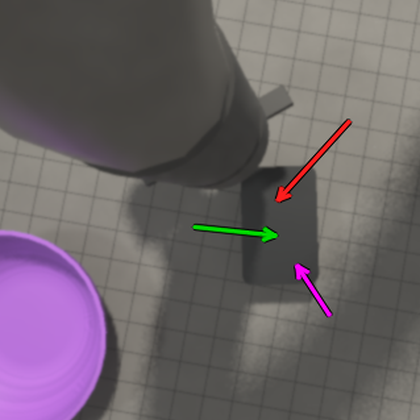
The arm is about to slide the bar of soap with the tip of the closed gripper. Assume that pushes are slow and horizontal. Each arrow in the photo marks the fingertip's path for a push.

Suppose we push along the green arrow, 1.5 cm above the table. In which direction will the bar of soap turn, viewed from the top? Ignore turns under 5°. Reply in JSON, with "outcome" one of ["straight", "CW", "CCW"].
{"outcome": "CCW"}
